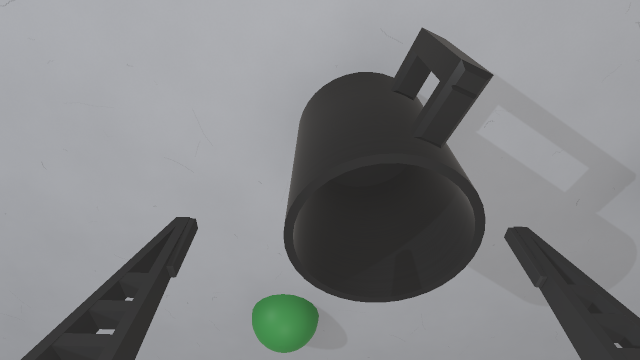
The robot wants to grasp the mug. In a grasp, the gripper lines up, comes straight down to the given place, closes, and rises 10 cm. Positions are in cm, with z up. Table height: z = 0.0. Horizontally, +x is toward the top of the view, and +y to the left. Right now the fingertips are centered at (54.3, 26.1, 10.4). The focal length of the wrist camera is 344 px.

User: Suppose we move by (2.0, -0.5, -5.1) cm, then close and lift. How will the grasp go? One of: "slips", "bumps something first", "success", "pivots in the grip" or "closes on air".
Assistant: success
